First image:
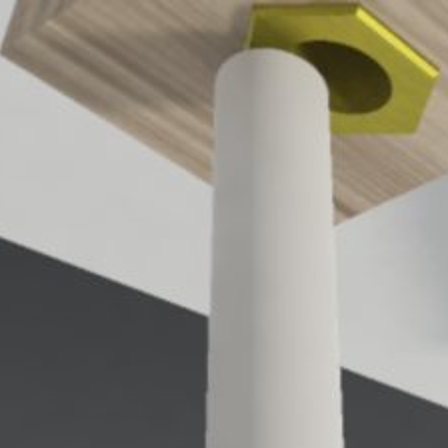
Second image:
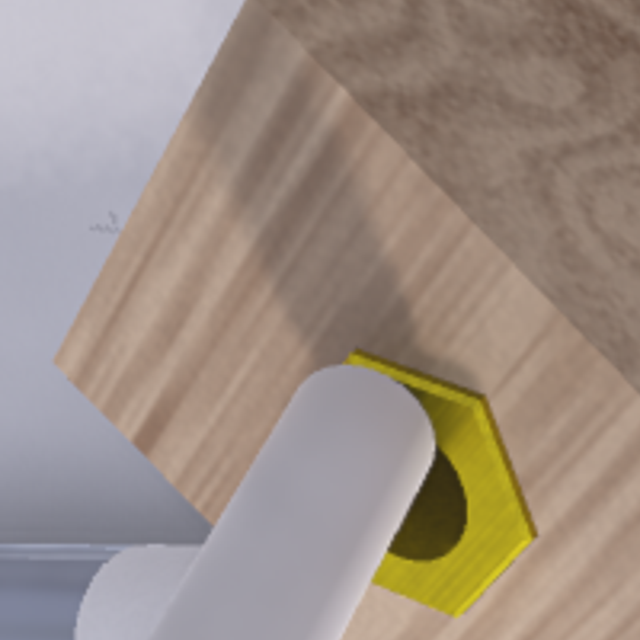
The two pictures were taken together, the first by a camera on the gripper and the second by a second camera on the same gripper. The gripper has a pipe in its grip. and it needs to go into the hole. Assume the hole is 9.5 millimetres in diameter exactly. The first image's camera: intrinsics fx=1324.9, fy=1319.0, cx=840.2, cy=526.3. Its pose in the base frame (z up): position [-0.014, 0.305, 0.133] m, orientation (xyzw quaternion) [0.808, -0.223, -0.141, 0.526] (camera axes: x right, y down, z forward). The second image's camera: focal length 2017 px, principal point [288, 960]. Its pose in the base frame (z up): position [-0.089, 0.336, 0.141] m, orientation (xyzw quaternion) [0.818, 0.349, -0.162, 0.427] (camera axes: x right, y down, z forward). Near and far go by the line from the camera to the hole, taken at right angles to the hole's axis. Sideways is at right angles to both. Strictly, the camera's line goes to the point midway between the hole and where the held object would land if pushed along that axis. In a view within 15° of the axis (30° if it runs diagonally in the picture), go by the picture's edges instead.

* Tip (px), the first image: [272, 92]
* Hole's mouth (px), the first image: [337, 78]
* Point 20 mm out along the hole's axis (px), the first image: [302, 261]
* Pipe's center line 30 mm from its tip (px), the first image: [274, 344]
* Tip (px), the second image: [362, 431]
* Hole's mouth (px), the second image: [402, 493]
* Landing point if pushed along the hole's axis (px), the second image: [383, 414]
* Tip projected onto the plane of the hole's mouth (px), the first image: [276, 71]

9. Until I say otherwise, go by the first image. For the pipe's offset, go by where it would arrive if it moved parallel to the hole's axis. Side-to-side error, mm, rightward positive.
-5 mm

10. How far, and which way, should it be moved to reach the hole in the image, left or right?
5 mm right

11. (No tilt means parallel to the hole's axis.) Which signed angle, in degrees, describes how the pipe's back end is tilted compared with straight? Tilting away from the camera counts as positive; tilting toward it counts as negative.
-13°

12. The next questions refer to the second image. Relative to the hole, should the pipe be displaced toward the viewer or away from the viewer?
Away from the viewer

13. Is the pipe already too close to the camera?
Yes

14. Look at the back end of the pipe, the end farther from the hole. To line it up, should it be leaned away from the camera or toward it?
Away

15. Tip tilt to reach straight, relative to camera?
3° toward the camera.
